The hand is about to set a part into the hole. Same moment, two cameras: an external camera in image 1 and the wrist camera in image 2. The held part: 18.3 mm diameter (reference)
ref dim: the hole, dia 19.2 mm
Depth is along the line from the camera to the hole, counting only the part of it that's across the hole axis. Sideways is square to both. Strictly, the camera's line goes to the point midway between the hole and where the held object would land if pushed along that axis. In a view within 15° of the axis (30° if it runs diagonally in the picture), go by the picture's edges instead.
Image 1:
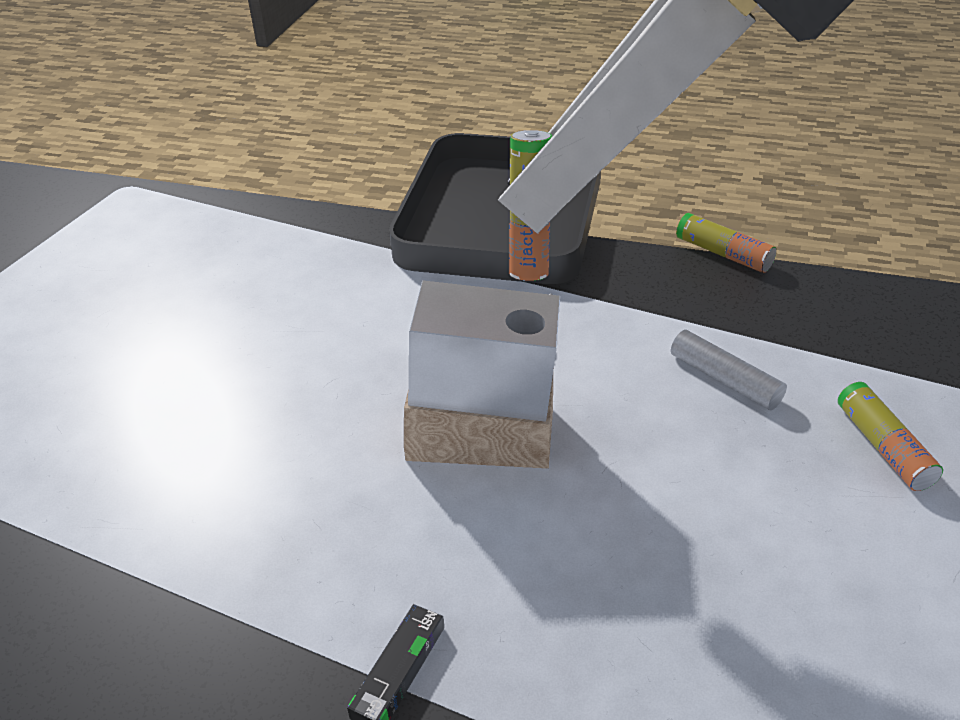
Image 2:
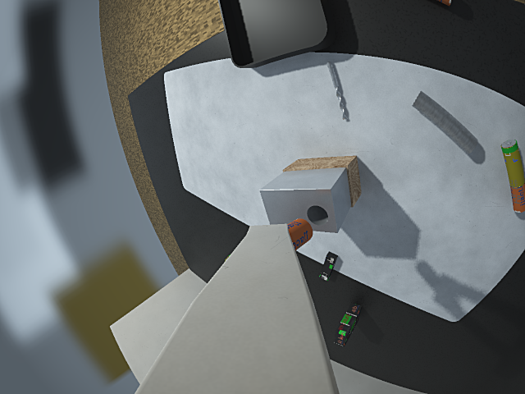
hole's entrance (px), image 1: (525, 321)
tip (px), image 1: (528, 273)
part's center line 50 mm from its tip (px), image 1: (530, 168)
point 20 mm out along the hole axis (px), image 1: (529, 288)
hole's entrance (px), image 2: (317, 215)
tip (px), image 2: (302, 230)
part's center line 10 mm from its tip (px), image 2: (294, 235)
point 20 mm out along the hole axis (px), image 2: (307, 229)
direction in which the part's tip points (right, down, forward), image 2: [0.67, -0.23, 0.70]
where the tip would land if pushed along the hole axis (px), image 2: (315, 212)
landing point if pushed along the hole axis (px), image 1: (523, 317)

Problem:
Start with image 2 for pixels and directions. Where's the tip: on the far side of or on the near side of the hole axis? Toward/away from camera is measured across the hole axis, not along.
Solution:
near side

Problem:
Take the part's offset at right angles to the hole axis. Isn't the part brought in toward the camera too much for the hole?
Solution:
Yes

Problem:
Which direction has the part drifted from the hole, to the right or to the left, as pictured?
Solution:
It has drifted to the left.

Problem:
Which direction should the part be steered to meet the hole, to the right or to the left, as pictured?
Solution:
It should be steered to the right.

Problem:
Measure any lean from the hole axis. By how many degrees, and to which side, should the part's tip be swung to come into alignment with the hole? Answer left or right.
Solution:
12 degrees, left

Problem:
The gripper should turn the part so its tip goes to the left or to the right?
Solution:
So the tip goes to the left.

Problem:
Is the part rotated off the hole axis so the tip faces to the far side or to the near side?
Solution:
far side

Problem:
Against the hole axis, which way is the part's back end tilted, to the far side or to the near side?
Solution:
near side
